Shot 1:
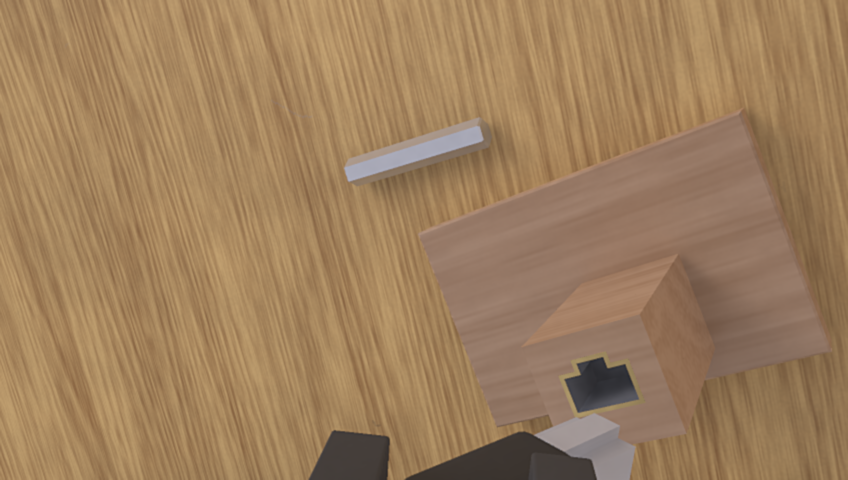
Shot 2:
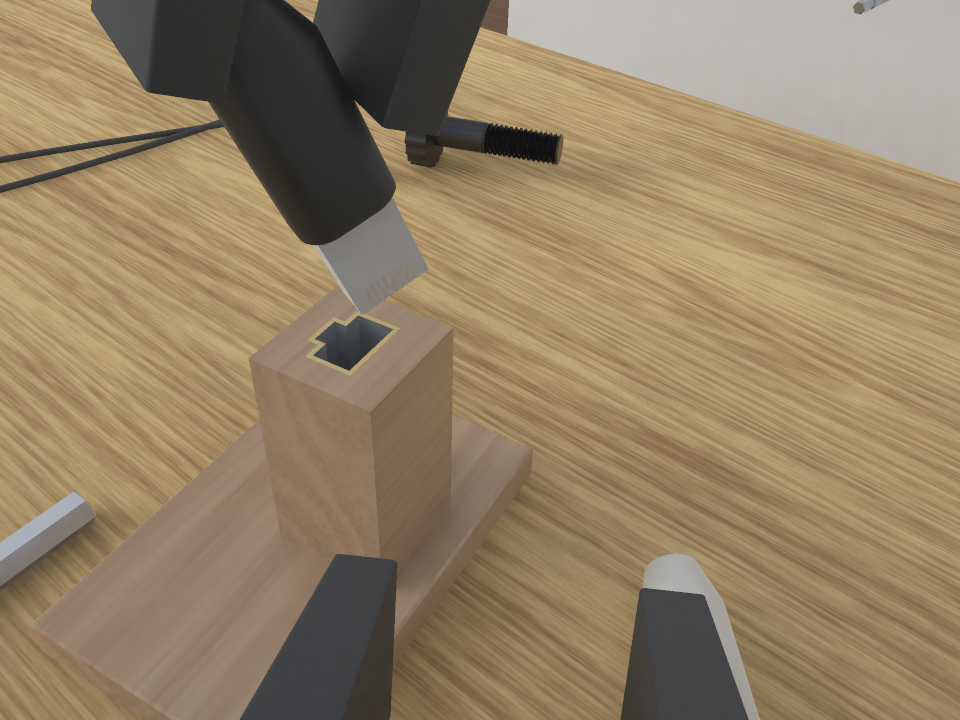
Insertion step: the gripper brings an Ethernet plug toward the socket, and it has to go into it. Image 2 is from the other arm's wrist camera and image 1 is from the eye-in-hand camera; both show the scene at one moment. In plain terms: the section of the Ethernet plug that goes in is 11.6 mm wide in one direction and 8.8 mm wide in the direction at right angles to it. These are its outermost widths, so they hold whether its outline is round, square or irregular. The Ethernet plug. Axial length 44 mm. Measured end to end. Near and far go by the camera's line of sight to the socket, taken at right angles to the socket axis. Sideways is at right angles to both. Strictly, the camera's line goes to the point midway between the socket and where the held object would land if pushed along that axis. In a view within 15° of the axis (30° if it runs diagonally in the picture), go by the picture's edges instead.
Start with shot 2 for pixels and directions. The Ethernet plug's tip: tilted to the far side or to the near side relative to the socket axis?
Far side
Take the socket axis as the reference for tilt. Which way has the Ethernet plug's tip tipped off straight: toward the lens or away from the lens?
Away from the lens, by 7°.
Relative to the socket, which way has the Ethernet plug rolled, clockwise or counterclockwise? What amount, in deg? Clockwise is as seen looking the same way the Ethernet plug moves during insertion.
30 degrees clockwise
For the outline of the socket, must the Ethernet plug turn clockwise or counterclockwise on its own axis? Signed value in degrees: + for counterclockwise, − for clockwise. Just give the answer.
30
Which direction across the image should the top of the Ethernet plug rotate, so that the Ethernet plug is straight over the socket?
Right
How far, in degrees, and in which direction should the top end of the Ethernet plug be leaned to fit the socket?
21° to the right
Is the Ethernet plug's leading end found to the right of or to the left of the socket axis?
Right
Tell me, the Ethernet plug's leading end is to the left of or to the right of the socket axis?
Right
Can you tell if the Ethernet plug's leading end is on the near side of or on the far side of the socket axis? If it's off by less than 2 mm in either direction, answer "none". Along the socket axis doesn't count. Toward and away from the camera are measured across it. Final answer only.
Near side
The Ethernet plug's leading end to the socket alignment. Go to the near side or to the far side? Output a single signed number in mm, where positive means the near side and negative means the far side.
-2.4
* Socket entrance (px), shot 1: (601,388)
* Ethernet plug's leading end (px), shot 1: (602,449)
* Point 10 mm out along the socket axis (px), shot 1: (586,412)
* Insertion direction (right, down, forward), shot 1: [0.43, -0.23, 0.87]
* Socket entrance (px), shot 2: (353,342)
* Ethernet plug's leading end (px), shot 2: (386,281)
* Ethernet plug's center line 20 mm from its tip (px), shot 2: (325,176)
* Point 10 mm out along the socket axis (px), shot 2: (349,289)
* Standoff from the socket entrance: 12.8 mm
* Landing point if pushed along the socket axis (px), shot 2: (389,350)
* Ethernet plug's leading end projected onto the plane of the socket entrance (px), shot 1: (619,416)
